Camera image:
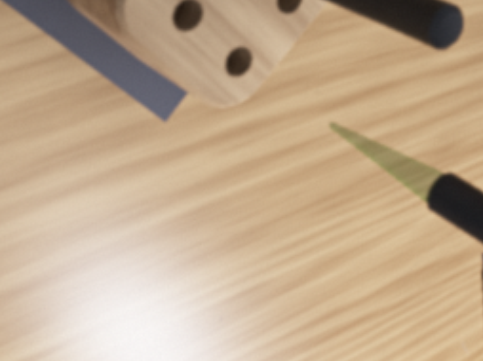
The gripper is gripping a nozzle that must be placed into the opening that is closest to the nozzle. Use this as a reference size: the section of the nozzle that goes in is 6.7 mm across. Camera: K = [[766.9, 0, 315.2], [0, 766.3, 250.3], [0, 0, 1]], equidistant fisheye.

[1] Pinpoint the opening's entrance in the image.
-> (238, 61)
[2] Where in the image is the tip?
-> (330, 124)
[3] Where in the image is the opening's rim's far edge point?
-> (249, 68)
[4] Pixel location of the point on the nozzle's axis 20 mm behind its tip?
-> (408, 171)
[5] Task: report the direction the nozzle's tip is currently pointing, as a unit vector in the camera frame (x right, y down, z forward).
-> [-0.74, -0.52, 0.43]
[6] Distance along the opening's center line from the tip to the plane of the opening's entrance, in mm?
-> 38.6 mm
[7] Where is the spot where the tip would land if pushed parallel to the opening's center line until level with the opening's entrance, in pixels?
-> (230, 64)
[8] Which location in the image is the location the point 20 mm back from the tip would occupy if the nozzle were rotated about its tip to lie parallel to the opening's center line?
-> (397, 165)
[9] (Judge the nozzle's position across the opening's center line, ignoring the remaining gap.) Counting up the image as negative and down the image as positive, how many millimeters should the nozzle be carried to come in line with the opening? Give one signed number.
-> -1.6 mm
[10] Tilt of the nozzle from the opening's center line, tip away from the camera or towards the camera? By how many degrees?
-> 14° towards
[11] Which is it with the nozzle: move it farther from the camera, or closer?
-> Move it farther from the camera, 1.9 mm.
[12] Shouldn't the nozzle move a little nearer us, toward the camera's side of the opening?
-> No
